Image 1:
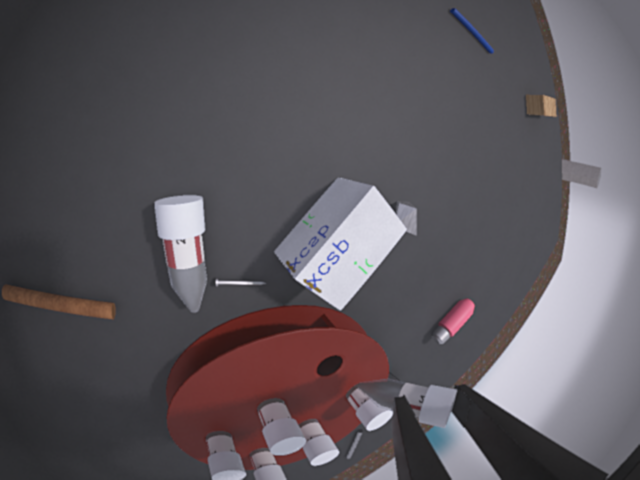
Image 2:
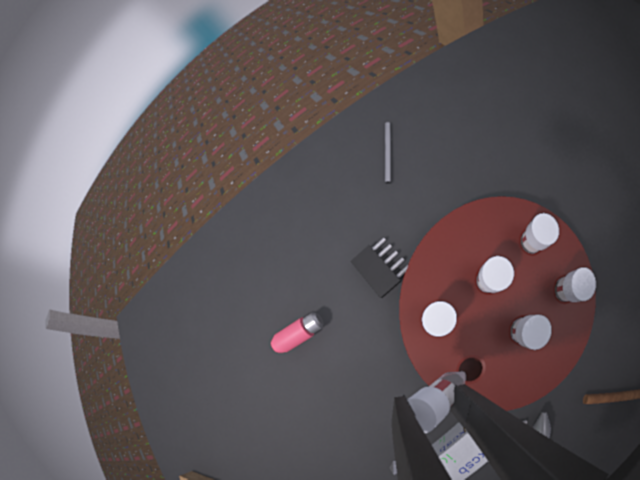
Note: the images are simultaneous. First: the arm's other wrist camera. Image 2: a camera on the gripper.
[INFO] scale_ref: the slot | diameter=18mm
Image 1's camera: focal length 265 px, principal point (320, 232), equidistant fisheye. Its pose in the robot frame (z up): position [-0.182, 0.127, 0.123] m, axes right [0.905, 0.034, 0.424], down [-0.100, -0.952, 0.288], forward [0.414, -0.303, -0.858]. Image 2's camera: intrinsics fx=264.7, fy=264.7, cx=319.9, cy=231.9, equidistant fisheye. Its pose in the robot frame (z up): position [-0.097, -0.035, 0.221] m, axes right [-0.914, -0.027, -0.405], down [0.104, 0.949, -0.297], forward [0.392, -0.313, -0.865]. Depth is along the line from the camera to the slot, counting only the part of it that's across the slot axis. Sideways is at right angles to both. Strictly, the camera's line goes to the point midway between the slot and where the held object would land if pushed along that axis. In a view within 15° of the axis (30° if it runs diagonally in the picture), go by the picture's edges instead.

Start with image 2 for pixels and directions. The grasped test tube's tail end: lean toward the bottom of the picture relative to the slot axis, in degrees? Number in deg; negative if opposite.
+11
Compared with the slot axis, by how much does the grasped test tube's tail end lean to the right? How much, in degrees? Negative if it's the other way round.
-29
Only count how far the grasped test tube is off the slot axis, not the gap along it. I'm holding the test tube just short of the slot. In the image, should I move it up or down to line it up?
down
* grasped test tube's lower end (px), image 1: (359, 385)
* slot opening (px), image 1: (330, 367)
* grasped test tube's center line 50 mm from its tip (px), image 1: (445, 407)
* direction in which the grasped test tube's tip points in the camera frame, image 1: [-0.80, -0.01, 0.60]
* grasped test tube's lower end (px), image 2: (462, 374)
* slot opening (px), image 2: (470, 369)
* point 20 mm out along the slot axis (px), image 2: (474, 375)
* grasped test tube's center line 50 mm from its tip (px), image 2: (421, 413)
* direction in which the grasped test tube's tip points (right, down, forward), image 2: [0.79, 0.02, 0.62]
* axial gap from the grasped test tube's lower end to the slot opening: 19.6 mm
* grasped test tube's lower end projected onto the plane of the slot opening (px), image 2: (459, 368)
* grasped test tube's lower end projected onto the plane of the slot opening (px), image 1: (342, 364)
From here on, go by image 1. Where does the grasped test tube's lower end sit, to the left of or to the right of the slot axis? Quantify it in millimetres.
right, 6.9 mm
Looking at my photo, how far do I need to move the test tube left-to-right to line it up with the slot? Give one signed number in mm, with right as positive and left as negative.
-6.9 mm
